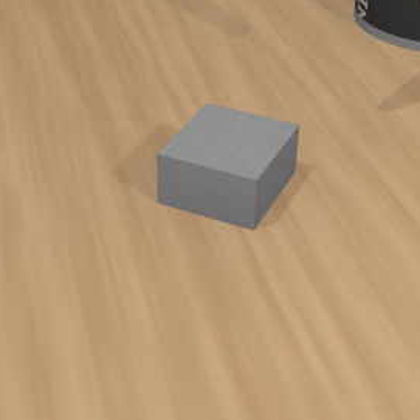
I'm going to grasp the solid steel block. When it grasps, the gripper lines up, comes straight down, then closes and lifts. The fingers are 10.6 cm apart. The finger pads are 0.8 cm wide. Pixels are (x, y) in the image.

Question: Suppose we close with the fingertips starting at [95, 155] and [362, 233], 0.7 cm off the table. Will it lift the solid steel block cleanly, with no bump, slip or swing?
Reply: Yes.
